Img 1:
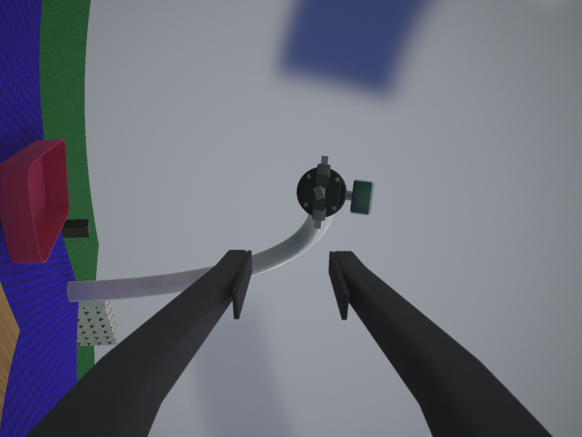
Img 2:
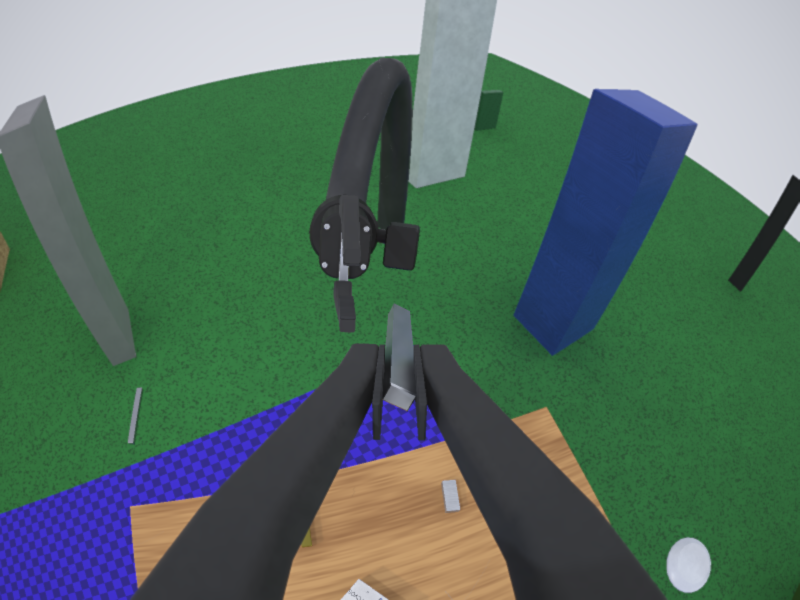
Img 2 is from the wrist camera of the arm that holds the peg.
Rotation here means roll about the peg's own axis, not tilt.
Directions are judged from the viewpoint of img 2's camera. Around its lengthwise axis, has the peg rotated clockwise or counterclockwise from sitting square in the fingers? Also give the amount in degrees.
27 degrees clockwise
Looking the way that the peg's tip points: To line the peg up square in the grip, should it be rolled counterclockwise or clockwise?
counterclockwise
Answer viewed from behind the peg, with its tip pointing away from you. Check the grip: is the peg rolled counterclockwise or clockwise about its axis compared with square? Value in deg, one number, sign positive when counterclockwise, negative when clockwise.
-27
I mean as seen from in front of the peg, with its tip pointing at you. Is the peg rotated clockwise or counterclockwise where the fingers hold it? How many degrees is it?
27 degrees counterclockwise
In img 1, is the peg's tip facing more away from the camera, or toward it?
toward
